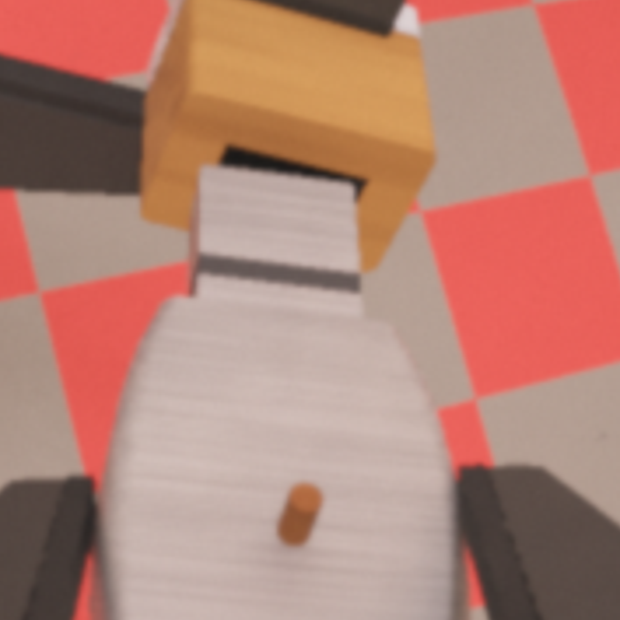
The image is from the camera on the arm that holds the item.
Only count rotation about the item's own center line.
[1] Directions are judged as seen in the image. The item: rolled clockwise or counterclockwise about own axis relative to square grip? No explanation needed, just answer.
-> Clockwise
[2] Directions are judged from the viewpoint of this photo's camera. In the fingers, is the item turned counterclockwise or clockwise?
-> Clockwise
